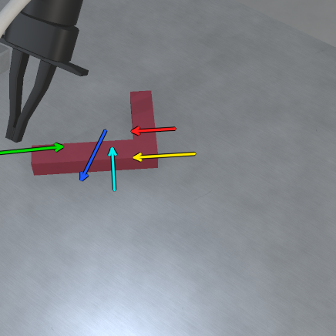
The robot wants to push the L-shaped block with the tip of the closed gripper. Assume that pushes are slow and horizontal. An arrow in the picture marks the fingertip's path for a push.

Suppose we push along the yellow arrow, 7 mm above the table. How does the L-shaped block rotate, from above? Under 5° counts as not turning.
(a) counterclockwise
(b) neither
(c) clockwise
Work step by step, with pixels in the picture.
The push goes from [194, 153] to [134, 157].
In the picture, it goes mostly left.
The center of mass is at [111, 144].
The push's line passes below the center of mass.
Pushing left, below the center of mass, turns it clockwise.
Answer: c
